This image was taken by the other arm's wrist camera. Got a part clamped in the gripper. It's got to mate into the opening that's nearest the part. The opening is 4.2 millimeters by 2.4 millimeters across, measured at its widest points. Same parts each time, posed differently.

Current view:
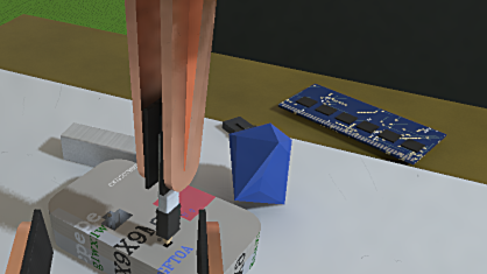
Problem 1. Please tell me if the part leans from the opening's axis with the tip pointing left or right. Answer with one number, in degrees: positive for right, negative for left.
0.0

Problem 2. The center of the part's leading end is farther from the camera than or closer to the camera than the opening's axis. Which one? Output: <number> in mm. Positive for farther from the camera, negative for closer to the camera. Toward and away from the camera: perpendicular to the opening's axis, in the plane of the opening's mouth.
0

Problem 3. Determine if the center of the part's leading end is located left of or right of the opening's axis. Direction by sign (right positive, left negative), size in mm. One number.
0
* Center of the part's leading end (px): [167, 242]
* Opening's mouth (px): [167, 243]

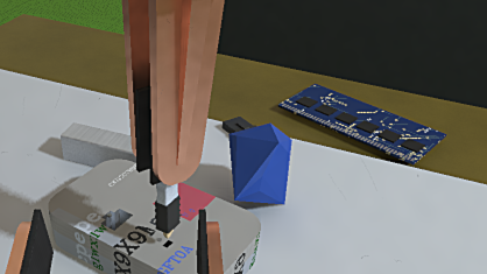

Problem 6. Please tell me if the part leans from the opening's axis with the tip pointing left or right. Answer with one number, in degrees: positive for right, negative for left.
1.6

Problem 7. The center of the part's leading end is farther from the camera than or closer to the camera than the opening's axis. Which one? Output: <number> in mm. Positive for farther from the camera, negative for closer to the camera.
-2

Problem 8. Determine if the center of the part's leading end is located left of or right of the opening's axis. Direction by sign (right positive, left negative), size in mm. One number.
0
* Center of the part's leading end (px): [168, 237]
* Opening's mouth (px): [167, 243]
